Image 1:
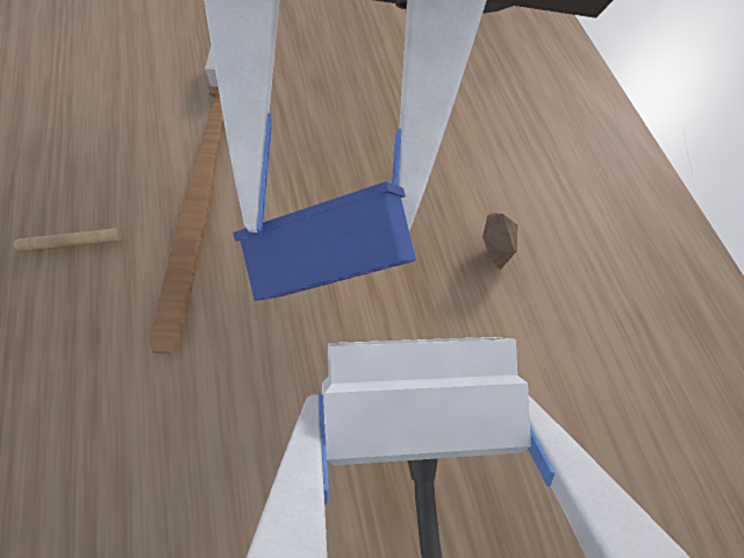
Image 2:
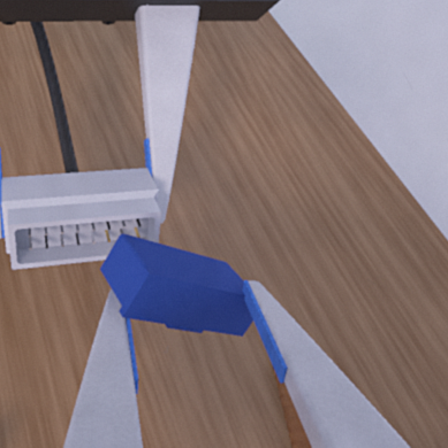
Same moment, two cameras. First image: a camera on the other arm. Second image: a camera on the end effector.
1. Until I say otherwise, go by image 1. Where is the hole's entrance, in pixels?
(418, 341)
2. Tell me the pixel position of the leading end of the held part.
(333, 281)
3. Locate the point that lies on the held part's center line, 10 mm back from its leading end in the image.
(323, 237)
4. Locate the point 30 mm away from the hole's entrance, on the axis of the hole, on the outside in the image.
(413, 209)
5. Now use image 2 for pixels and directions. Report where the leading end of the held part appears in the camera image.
(167, 265)
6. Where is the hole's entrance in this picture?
(86, 240)
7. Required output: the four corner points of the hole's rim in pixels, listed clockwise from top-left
(14, 229), (155, 216), (152, 250), (17, 264)
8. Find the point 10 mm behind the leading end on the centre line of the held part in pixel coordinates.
(187, 290)
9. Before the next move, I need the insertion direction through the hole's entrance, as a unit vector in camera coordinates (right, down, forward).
[-0.23, -0.47, 0.85]
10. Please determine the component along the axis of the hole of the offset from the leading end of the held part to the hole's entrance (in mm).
13.8
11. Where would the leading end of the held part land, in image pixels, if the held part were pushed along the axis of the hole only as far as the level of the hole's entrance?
(154, 234)
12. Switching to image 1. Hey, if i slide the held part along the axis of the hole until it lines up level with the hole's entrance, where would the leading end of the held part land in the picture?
(335, 344)
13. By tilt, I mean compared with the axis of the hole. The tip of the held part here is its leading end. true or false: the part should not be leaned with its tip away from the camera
true
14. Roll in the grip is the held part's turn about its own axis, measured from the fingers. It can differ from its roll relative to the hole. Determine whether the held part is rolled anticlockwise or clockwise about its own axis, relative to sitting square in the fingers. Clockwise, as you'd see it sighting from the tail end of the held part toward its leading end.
clockwise
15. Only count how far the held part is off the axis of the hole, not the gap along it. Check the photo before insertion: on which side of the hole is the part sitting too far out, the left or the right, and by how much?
The left, 18.4 mm
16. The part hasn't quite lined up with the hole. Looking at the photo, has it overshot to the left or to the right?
It has overshot to the left.
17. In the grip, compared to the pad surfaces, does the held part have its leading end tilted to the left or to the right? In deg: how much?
17.8 degrees right
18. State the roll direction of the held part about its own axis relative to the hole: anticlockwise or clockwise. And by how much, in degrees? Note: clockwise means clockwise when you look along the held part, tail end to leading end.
29.5 degrees clockwise
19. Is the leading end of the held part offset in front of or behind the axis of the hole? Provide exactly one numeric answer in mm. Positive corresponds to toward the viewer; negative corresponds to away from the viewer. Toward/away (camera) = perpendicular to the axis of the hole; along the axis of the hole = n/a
+2.5
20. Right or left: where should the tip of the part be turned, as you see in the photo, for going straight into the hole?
left
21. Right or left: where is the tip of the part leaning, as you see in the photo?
right
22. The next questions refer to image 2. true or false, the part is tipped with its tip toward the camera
true
